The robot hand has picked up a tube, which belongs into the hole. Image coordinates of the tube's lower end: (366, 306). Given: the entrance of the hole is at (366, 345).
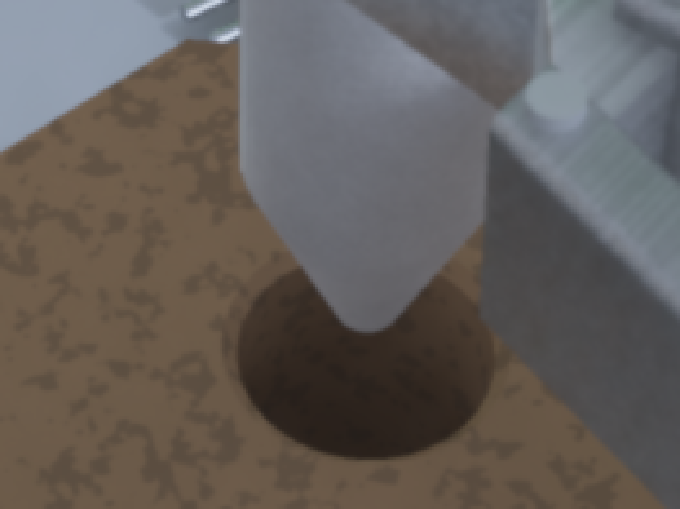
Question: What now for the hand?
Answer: It's lined up and straight, so push it straight in.

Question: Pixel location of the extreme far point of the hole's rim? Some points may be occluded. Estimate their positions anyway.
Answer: (372, 244)

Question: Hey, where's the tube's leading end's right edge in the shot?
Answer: (398, 308)

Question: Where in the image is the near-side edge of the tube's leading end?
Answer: (365, 331)

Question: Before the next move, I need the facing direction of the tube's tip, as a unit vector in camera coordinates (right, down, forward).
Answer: [-0.06, 0.53, 0.85]

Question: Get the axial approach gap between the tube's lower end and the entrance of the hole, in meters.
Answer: 0.0073 m

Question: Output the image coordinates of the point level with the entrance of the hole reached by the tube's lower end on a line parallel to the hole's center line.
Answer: (364, 348)

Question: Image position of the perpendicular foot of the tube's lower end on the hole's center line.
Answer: (369, 303)
